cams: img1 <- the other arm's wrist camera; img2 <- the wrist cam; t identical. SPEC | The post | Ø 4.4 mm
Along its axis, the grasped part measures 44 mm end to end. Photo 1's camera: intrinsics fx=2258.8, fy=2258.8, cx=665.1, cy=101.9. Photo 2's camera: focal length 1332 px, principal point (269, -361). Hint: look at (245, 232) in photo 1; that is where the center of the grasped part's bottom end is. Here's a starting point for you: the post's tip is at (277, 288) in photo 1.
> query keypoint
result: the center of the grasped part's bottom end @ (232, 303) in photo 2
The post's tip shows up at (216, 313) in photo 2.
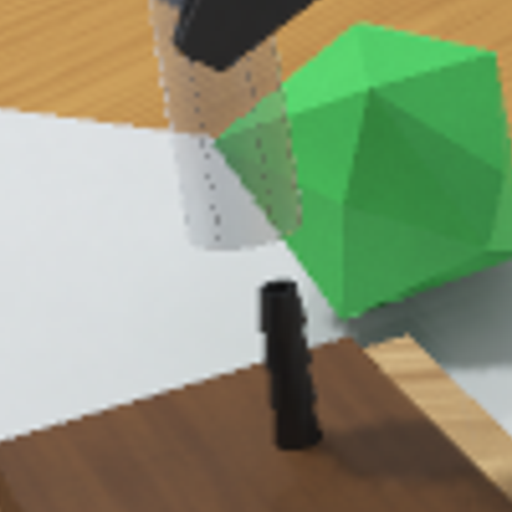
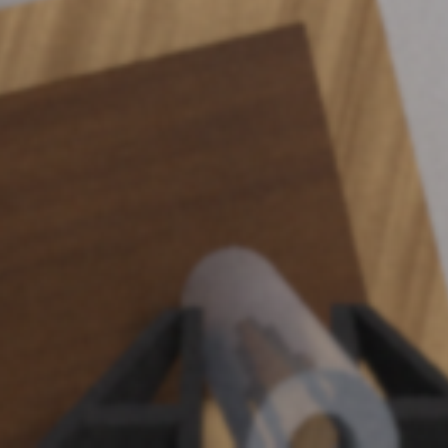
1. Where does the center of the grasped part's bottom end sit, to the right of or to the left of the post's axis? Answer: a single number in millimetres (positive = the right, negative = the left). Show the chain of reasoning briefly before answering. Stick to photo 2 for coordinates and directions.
Leading end at (232, 303), post at (216, 313)
Gap along the axis ≈ 5.1 mm
Pushed straight on, it lands at (232, 291)
Its miss has a component of 15.5 px to the right
Scale that way ≈ 9.99 px/mm
Offset = 15.5 / 9.99 = 1.6 mm
=> 1.6
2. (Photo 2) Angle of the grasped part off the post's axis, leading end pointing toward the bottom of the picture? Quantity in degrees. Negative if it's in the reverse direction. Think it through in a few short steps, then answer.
Leading end at (232, 303)
30 mm back along its center line: (285, 391)
If it were straight, that would be at (235, 396)
The difference has a component of 3.5 px toward the top of the picture
At about 14.8 px/mm, that's 3.5 / 14.8 = 0.2 mm
Its tail end leans asin(0.2 / 30) = 0° that way
=> 0
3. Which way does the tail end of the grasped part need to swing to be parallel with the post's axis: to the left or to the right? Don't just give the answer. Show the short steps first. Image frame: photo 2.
Leading end at (232, 303)
30 mm back along its center line: (285, 391)
If it were straight, that would be at (235, 396)
The difference has a component of 50.9 px to the right
At about 13.33 px/mm, that's 50.9 / 13.33 = 3.8 mm
Its tail end leans asin(3.8 / 30) = 7° that way, so its leading end points to the left
=> Left
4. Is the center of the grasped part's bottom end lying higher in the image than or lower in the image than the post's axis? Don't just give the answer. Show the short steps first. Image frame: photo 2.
Leading end at (232, 303), post at (216, 313)
Gap along the axis ≈ 5.1 mm
Pushed straight on, it lands at (232, 291)
Its miss has a component of 21.1 px toward the top of the picture
Scale that way ≈ 10.91 px/mm
Offset = 21.1 / 10.91 = 1.9 mm
=> Higher
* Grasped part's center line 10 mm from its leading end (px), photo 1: (228, 122)
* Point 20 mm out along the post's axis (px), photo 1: (248, 77)
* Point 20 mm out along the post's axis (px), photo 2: (215, 368)
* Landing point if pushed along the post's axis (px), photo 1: (253, 284)
